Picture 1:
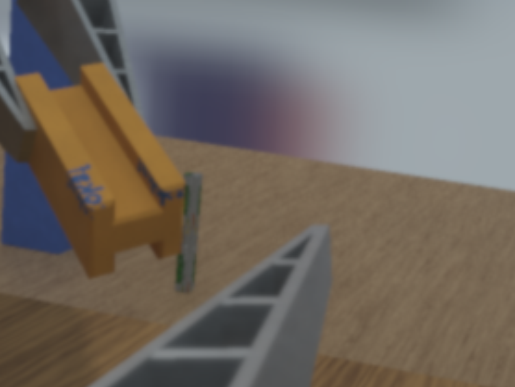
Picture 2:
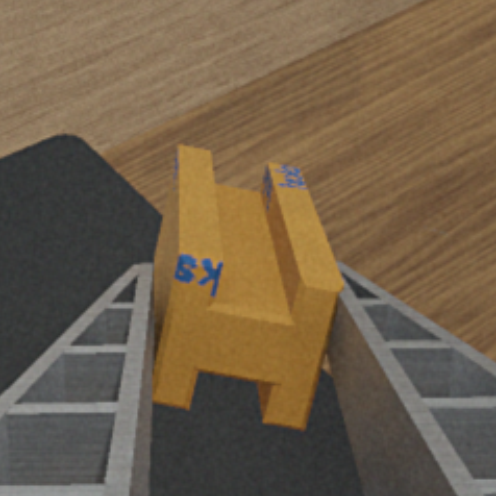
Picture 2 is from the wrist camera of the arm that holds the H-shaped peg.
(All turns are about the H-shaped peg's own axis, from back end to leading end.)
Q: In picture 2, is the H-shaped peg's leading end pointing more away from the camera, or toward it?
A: away
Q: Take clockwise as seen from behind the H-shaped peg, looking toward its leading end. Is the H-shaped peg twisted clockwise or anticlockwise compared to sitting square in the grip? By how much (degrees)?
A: clockwise, 13°
